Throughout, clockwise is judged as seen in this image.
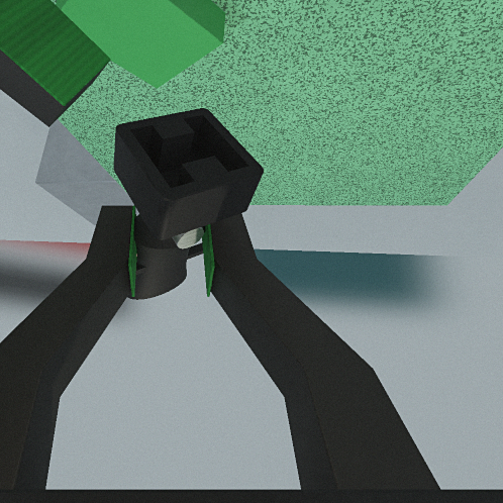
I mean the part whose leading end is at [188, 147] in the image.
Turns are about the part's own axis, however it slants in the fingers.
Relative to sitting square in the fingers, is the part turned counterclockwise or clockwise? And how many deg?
counterclockwise, 28°
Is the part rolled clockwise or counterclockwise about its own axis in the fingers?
counterclockwise
